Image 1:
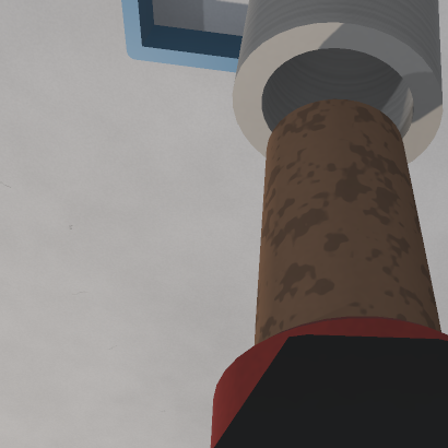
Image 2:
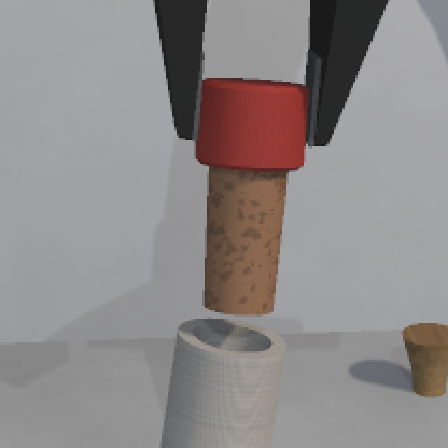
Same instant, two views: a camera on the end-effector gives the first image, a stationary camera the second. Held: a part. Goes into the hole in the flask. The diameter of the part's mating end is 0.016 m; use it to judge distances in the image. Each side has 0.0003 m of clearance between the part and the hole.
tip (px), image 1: (335,154)
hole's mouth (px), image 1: (337,109)
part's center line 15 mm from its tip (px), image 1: (342,260)
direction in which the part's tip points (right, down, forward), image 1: [-0.08, -0.74, 0.67]
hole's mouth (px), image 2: (232,337)
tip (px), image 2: (238,307)
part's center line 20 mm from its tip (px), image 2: (245,212)
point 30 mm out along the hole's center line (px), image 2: (254,198)
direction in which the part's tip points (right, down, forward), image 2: [-0.07, 0.99, 0.11]
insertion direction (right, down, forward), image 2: [-0.14, 0.97, 0.20]
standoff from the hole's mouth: 6.6 mm
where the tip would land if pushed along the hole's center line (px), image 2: (233,337)
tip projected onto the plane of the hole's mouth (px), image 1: (338,111)
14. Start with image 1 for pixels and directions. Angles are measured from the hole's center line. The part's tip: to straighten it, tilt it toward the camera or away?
Toward, by 4°.
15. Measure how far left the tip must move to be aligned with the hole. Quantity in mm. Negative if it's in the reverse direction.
0.1
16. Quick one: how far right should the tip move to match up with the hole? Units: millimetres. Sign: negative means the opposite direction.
-0.1
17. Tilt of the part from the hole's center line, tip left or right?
left
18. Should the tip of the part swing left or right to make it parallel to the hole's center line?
right
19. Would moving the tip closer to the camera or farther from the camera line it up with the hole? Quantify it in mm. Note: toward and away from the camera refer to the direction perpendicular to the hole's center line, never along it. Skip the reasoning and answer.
0.3 mm closer
